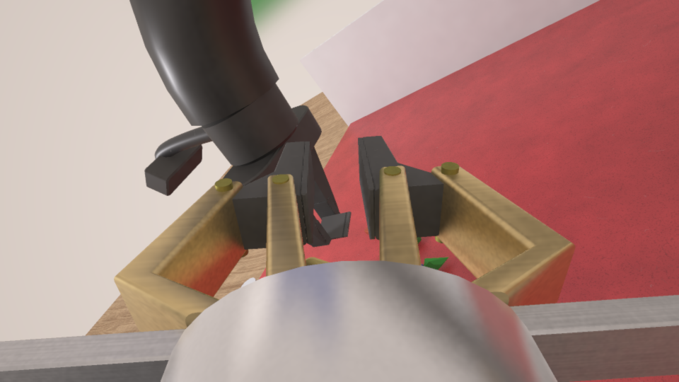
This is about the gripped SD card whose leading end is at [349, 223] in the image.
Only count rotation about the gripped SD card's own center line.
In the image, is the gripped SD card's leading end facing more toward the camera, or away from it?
Toward
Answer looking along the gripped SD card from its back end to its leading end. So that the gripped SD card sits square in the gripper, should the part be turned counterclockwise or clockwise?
Counterclockwise
